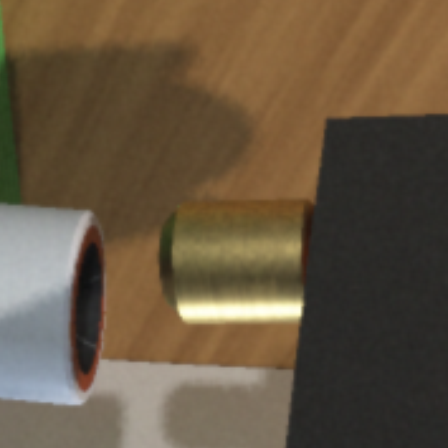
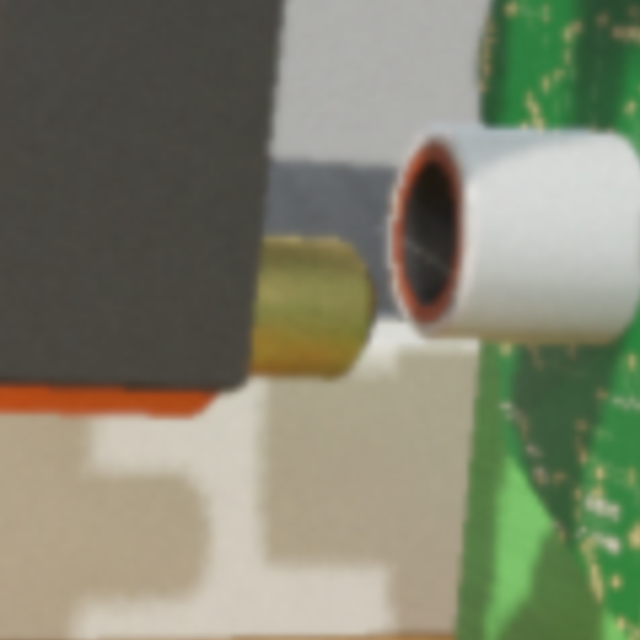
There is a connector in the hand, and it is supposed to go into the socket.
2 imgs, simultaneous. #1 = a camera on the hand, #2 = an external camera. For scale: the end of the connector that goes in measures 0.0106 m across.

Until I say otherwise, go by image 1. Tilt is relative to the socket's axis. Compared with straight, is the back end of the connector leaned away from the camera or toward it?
Toward the camera
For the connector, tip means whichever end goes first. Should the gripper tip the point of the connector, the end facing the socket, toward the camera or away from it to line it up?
Toward the camera
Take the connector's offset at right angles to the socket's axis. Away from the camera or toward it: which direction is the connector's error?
Away from the camera.
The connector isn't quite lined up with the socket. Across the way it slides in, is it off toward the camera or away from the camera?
away
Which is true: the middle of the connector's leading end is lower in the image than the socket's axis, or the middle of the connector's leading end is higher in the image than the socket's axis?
higher
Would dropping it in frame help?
Yes
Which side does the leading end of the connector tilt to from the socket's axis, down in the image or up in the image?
down
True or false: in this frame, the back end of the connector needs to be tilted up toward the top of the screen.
False
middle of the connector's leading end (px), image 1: (169, 262)
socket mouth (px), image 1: (89, 308)
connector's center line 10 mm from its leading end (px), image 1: (282, 260)
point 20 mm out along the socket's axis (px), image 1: (325, 323)
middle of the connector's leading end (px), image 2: (352, 311)
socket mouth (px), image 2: (428, 233)
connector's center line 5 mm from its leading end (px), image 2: (296, 308)
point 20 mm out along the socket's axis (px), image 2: (184, 224)
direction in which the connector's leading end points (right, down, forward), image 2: [0.87, -0.04, 0.48]
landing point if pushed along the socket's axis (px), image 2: (425, 313)
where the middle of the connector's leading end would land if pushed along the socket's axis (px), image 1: (101, 257)
